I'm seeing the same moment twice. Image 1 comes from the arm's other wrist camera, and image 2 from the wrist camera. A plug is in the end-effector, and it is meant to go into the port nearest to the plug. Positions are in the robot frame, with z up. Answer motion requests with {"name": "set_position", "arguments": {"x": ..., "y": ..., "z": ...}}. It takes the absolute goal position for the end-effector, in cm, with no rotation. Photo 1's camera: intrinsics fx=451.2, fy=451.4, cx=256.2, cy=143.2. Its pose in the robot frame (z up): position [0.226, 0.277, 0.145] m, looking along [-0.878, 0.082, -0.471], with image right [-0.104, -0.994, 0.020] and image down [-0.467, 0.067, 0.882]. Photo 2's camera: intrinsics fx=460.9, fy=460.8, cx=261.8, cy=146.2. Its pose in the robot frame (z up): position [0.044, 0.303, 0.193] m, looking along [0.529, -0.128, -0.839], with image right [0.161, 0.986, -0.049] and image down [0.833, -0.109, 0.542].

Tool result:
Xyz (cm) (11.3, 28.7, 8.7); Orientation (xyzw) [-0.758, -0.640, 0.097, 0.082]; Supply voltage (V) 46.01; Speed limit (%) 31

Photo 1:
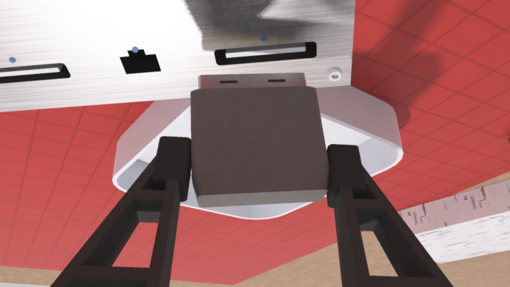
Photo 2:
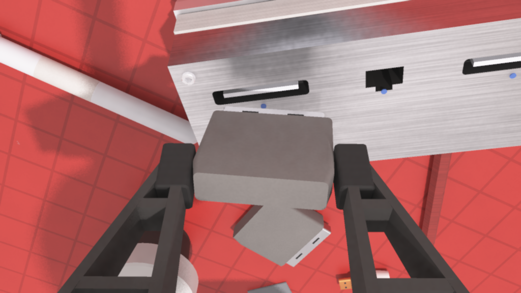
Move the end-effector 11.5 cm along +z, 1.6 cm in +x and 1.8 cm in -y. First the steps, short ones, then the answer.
Now at (11.3, 28.7, 8.7)
Move by (1.6, -1.8, 11.5)
x: 11.3 + 1.6 = 12.9
y: 28.7 - 1.8 = 26.9
z: 8.7 + 11.5 = 20.2
So: {"name": "set_position", "arguments": {"x": 12.9, "y": 26.9, "z": 20.2}}
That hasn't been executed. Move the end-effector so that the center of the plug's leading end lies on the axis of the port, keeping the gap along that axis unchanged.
{"name": "set_position", "arguments": {"x": 11.3, "y": 28.3, "z": 8.7}}
